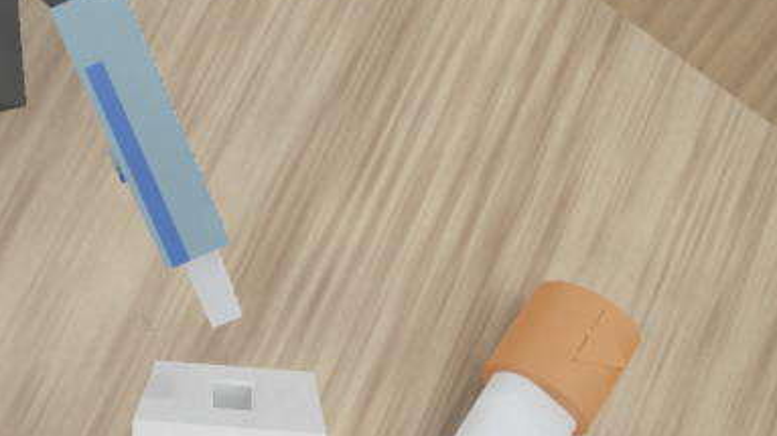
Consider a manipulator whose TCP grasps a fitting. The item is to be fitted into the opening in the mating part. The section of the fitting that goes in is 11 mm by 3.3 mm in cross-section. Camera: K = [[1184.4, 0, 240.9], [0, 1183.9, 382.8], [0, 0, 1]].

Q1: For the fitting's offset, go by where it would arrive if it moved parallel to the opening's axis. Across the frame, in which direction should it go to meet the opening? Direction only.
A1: right
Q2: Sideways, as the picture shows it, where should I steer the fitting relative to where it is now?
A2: Further right
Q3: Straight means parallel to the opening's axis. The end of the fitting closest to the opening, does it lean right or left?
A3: It leans right.
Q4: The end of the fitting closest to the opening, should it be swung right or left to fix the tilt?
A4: It should be swung left.
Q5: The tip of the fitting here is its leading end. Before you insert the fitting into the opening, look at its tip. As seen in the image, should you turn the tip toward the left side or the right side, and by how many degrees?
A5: The left side, 27.0 degrees
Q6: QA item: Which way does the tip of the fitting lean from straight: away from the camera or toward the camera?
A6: The tip leans 5.8° away from the camera.
